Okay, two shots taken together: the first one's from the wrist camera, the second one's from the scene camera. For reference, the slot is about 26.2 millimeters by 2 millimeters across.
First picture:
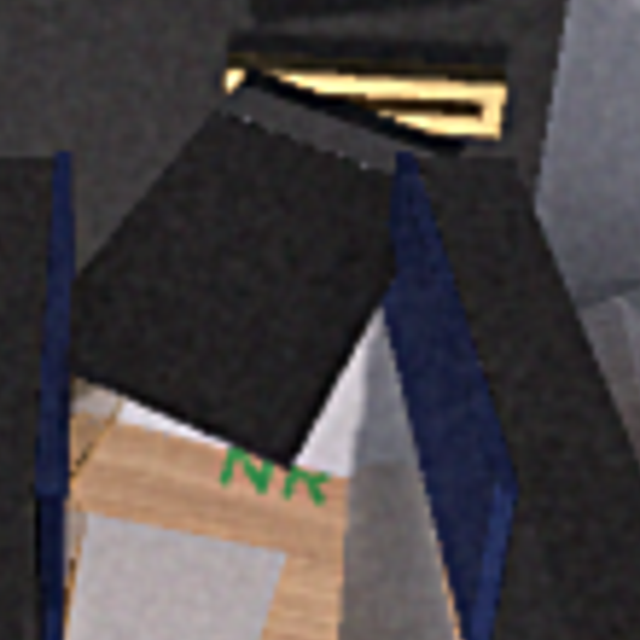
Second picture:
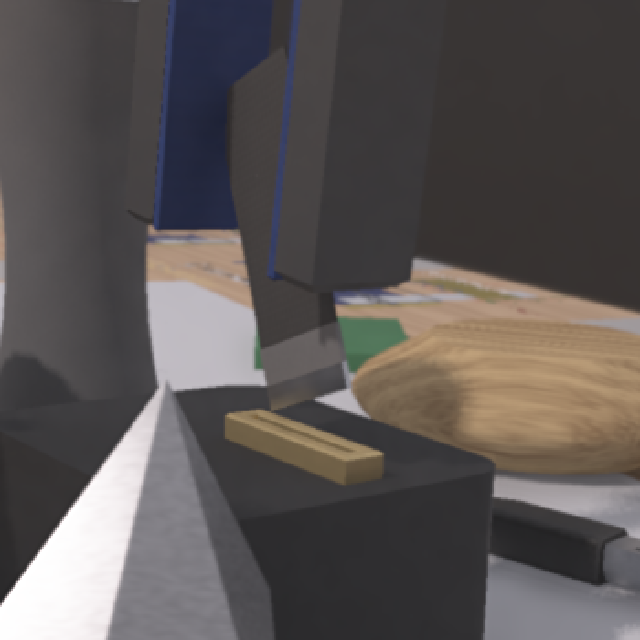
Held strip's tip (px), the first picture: (354,106)
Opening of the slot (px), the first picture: (362,104)
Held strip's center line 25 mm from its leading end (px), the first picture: (270,230)
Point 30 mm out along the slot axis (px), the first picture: (373,267)
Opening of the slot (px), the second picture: (301,431)
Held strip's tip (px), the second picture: (309,400)
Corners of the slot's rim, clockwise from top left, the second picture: (247,414), (257,413), (359,450), (348,452)
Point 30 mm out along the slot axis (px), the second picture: (308,236)
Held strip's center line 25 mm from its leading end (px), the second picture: (280,241)
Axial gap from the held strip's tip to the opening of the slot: 4.5 mm
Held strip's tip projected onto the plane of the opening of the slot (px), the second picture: (308,428)
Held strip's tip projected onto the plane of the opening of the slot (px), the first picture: (353,85)
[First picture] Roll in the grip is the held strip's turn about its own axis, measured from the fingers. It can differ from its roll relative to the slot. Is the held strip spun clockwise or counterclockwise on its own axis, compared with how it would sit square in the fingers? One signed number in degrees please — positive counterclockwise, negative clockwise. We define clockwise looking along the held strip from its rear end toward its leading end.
-7
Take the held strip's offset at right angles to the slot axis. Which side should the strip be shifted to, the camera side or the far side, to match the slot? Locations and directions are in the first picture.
The far side, 2.5 mm.
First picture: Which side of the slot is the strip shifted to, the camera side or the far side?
The camera side, 2.5 mm.
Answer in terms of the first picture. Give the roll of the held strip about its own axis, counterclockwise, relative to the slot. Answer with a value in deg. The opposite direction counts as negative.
-7
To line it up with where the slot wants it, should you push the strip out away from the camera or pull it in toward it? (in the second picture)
Pull in
